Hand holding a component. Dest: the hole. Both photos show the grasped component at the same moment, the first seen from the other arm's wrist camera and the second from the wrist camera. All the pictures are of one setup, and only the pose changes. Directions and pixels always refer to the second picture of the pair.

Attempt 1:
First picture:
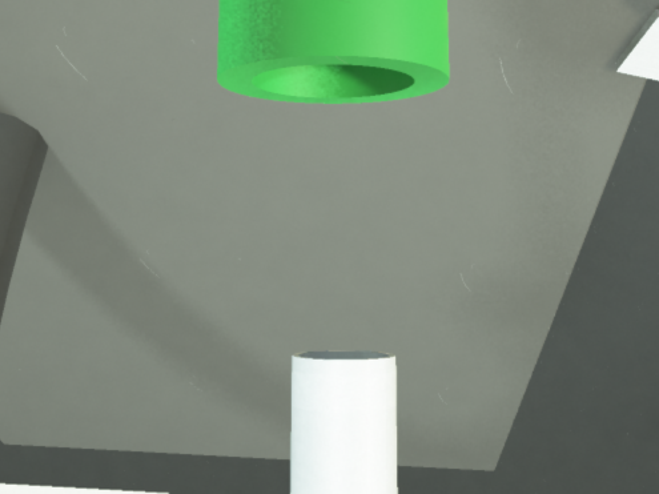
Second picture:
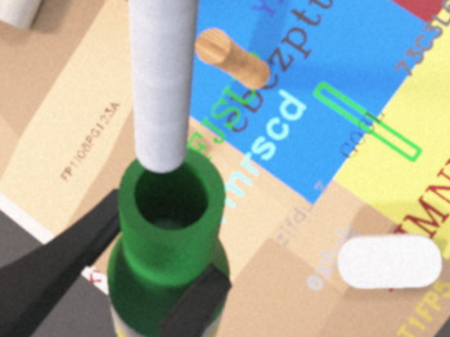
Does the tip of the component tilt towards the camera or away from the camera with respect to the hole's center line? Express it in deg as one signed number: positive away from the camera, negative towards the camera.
0
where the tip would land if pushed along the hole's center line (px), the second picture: (160, 200)

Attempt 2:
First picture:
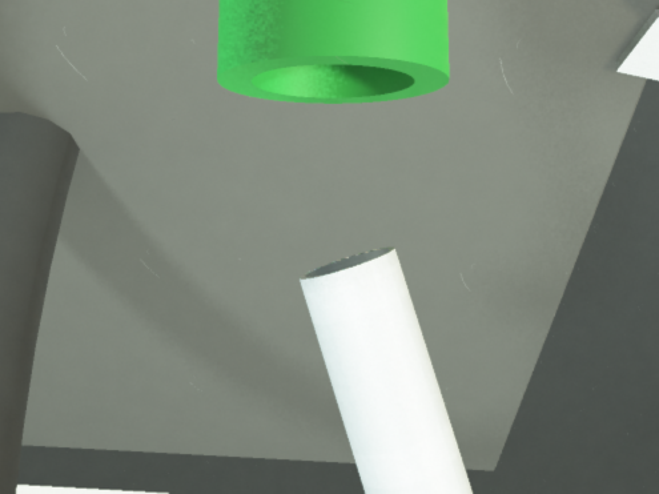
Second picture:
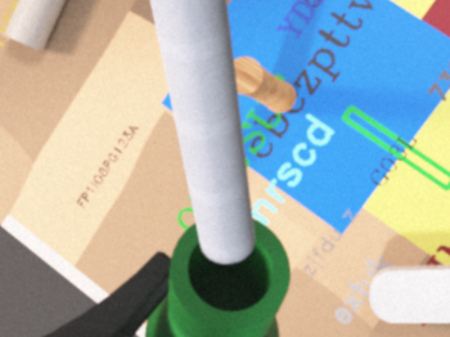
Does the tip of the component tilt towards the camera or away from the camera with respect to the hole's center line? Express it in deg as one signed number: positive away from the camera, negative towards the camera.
-14
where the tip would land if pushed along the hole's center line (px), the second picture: (220, 270)

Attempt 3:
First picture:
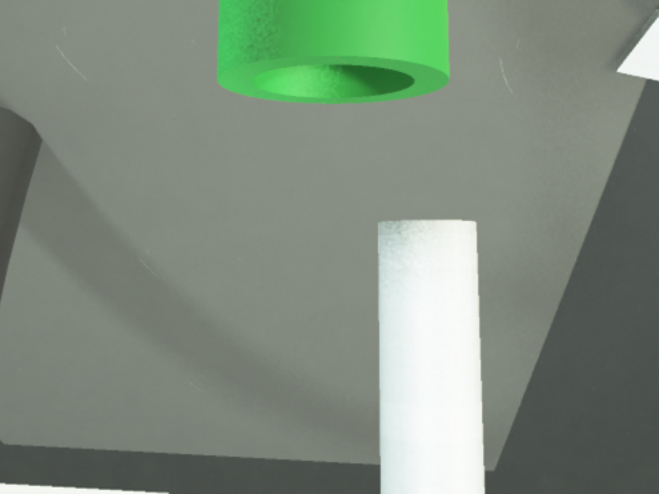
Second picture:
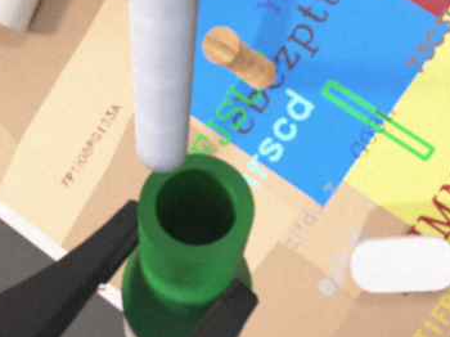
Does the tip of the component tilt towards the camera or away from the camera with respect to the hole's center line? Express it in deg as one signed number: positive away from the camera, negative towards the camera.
0
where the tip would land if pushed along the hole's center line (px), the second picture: (161, 178)
